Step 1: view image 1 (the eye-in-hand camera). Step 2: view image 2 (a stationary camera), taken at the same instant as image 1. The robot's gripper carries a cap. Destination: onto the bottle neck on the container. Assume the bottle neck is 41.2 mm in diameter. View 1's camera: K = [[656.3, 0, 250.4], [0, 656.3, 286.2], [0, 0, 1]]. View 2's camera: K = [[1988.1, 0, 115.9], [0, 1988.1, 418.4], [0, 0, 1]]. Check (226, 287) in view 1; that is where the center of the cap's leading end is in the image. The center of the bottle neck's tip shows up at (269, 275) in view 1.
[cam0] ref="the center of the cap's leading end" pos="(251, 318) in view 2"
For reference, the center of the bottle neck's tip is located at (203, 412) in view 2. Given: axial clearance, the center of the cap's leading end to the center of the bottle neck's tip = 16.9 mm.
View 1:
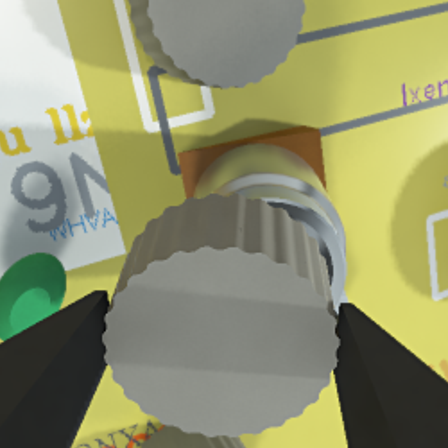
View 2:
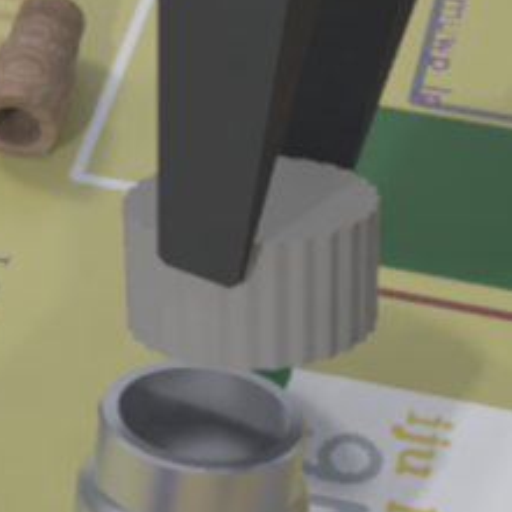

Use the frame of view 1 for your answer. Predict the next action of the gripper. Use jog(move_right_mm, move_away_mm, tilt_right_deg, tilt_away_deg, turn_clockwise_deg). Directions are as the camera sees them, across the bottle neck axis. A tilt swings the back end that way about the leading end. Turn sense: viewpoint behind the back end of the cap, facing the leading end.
jog(10.9, 4.2, 3, -9, 0)
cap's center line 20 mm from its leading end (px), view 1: (222, 337)
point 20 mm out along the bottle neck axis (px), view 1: (274, 305)
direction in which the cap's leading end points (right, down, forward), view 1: [0.01, -0.52, 0.85]
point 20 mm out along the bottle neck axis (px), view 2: (215, 323)
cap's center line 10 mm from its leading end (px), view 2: (251, 270)
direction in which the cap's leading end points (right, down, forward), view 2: [0.04, 0.90, 0.44]
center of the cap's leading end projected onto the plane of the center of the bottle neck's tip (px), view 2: (240, 391)
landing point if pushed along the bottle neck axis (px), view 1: (226, 263)
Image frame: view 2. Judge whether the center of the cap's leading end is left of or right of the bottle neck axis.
right
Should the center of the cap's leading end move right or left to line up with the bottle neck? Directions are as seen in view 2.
left
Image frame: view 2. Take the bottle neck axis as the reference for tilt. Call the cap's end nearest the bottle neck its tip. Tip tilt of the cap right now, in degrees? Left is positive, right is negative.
-8°
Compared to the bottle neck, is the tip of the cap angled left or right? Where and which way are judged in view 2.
Right.
